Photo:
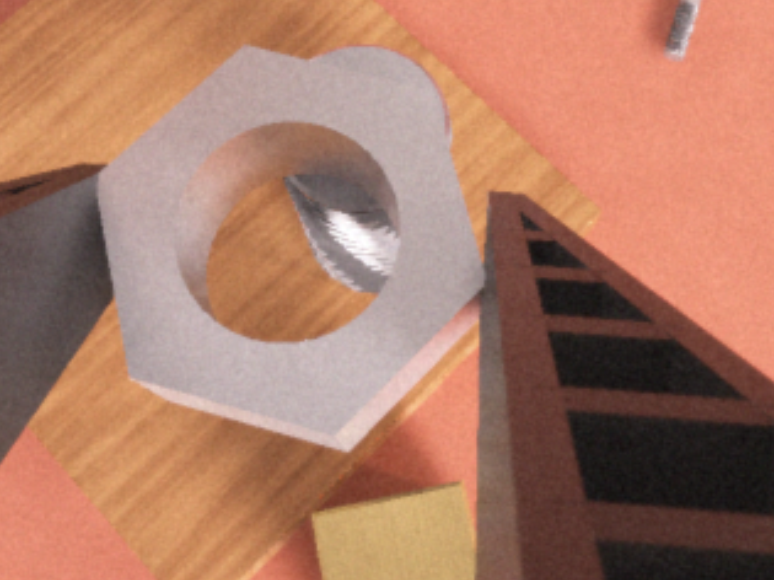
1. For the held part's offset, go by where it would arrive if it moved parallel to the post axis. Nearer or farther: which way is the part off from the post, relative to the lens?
Nearer

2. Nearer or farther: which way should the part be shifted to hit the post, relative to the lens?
Farther

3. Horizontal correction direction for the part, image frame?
right

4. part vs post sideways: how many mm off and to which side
11.6 mm, left
